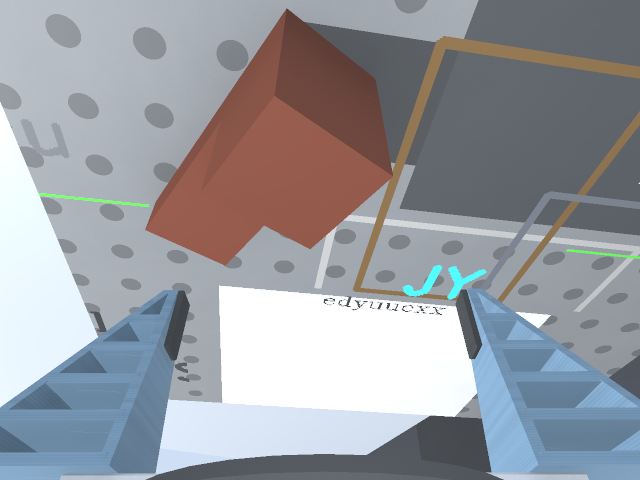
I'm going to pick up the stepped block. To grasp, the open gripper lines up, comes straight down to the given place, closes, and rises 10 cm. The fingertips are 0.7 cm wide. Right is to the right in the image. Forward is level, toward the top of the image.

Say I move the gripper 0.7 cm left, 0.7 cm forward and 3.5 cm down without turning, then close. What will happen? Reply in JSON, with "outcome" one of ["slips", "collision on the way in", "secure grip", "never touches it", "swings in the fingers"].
{"outcome": "slips"}

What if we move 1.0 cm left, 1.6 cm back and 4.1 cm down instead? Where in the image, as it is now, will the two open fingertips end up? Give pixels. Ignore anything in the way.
(193, 232) and (398, 231)

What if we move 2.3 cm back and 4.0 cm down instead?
(221, 248) and (422, 247)

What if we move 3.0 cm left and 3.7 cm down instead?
(123, 209) and (348, 208)
